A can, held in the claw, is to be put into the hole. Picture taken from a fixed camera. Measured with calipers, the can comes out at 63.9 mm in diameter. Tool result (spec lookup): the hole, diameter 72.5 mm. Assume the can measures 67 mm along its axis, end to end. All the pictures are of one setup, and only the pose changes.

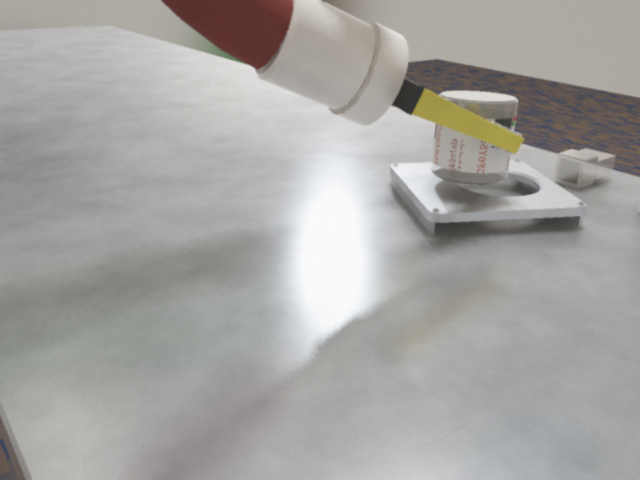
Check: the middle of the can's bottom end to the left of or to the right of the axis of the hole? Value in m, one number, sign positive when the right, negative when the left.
-0.0245

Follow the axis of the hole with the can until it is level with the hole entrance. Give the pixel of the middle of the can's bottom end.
(467, 184)

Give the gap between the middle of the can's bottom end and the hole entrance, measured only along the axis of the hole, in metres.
0.0076 m

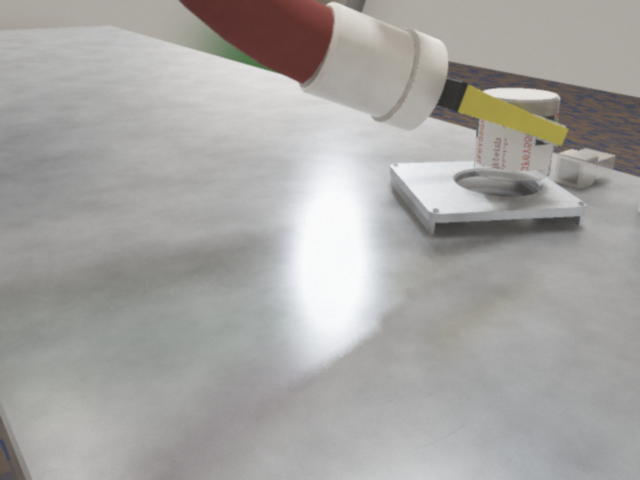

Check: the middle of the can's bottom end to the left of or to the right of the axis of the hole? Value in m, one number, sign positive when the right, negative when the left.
0.0100

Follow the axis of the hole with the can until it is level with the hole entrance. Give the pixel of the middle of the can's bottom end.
(509, 182)

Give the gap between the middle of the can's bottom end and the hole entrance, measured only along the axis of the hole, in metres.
0.0089 m

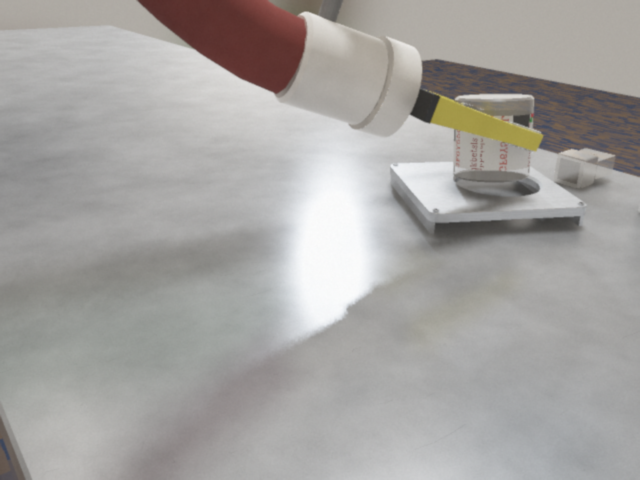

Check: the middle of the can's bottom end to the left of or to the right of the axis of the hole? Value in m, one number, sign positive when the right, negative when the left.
-0.0062

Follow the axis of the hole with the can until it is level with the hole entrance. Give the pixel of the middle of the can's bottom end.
(489, 182)

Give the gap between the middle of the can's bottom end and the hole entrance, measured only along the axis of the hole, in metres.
0.0060 m
